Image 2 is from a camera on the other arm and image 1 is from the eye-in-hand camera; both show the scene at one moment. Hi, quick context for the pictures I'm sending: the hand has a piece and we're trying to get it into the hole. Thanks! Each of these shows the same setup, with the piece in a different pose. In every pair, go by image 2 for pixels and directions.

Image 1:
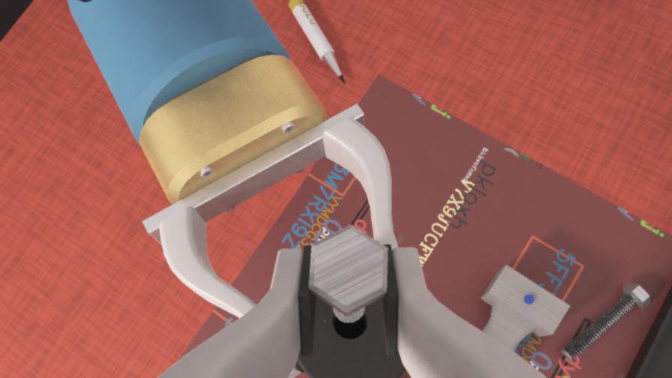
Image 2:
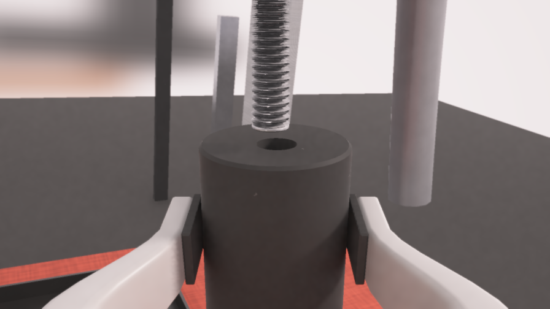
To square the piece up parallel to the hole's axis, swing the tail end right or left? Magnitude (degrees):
0°

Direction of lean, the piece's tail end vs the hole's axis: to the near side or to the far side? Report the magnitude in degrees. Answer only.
0°

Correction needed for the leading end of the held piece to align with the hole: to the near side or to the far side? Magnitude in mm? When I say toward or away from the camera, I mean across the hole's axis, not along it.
Far side, 3.4 mm
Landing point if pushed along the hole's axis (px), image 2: (270, 147)

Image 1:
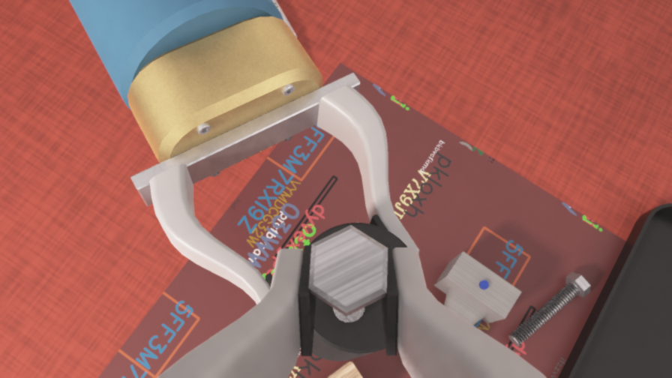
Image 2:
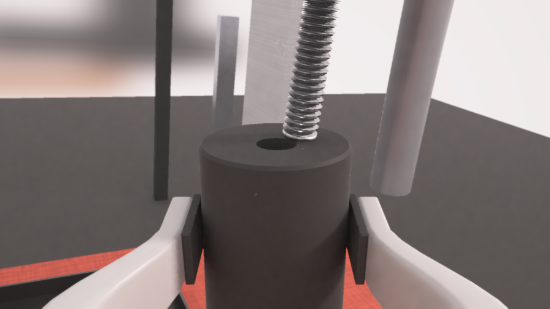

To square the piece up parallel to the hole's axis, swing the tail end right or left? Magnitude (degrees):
Left, 7°

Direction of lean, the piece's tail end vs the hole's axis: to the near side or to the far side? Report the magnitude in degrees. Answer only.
Near side, 3°

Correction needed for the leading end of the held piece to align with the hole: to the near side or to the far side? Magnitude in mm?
Near side, 6.2 mm
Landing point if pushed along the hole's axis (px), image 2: (299, 137)
